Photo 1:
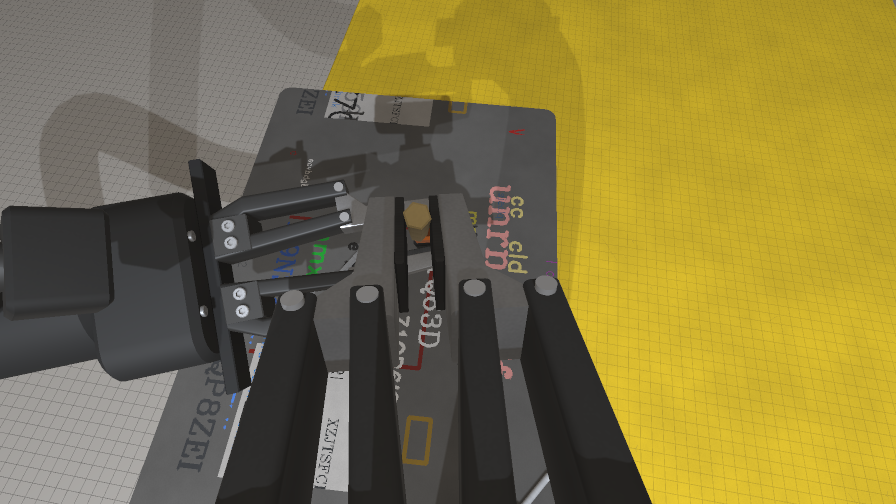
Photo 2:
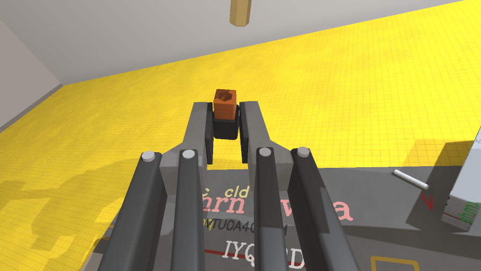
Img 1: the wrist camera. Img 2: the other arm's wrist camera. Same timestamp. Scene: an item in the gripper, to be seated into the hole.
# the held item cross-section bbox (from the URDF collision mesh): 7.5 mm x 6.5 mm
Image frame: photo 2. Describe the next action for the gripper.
Tilt the item's back end 6° to the left and 4° nearer to the camera, pivoting on its tip. Twist it 16° anticlockwise, as seen from its back end. Move the item 6.8 mm to the left and 1.2 mm further from the camera. Then push it straight in.
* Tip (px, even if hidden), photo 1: (418, 233)
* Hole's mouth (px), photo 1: (425, 229)
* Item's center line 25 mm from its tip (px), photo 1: (417, 228)
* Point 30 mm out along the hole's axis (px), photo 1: (419, 218)
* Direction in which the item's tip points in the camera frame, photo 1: [-0.06, 0.02, 1.00]
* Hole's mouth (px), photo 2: (225, 96)
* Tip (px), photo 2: (239, 23)
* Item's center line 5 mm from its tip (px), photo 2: (240, 9)
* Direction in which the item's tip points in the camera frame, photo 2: [-0.10, 0.73, 0.67]
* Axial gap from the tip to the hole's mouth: 35.2 mm
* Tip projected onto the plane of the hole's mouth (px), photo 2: (239, 97)
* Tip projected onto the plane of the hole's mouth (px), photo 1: (425, 243)

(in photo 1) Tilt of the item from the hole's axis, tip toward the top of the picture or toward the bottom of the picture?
Up

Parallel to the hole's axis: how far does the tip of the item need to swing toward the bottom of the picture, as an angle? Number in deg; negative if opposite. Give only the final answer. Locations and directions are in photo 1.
5
